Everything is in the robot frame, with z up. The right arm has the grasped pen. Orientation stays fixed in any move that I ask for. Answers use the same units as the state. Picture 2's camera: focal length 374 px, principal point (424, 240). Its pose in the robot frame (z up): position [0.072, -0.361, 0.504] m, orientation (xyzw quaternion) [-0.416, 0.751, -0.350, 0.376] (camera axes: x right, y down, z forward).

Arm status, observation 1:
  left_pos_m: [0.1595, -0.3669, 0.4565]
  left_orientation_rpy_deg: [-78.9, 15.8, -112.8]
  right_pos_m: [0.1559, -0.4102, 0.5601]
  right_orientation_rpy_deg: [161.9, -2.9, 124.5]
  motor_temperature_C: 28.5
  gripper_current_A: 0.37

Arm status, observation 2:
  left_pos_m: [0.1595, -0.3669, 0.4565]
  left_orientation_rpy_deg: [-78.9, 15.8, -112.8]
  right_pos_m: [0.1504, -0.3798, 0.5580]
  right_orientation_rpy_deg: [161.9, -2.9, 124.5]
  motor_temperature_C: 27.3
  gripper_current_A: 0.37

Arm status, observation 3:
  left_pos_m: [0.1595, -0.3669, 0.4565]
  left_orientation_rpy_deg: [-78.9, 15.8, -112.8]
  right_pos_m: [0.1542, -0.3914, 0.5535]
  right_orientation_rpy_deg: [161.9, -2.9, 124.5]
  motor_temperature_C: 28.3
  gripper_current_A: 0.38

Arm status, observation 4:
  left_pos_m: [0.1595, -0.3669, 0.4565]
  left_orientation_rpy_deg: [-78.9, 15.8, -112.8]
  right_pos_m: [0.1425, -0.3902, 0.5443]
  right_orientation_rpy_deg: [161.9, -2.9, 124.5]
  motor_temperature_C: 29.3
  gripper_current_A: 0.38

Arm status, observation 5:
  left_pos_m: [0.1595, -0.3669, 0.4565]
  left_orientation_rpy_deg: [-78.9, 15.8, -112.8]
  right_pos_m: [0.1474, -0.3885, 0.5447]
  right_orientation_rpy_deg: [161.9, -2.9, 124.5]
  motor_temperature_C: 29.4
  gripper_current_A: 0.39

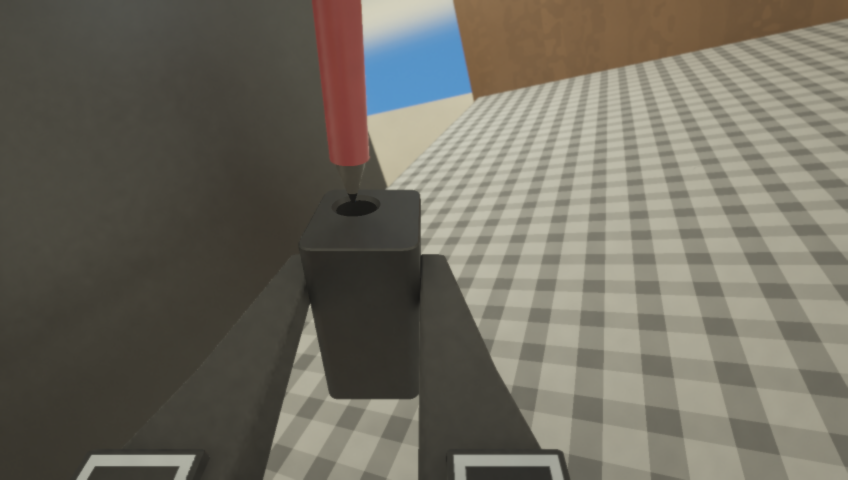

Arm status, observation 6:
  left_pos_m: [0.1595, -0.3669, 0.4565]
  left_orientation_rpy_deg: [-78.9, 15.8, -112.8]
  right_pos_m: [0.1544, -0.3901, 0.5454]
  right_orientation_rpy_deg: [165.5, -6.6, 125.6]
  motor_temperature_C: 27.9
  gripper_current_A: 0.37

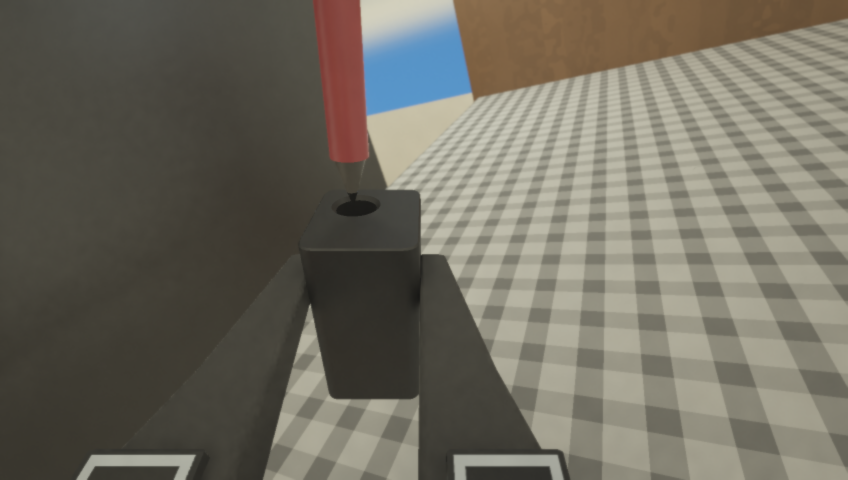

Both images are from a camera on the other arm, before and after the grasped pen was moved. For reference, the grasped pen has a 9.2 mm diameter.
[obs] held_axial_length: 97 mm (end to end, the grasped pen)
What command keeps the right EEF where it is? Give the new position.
[0.1544, -0.3901, 0.5454]
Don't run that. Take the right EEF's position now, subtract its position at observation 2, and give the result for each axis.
[0.0040, -0.0103, -0.0126]
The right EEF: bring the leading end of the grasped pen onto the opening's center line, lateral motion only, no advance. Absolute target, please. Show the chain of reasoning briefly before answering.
Now at [0.1544, -0.3901, 0.5454]
Move by [0.0016, -0.0010, 0.0000]
x: 0.1544 + 0.0016 = 0.1560
y: -0.3901 - 0.0010 = -0.3911
z: 0.5454 + 0.0000 = 0.5454
So: [0.1560, -0.3911, 0.5454]
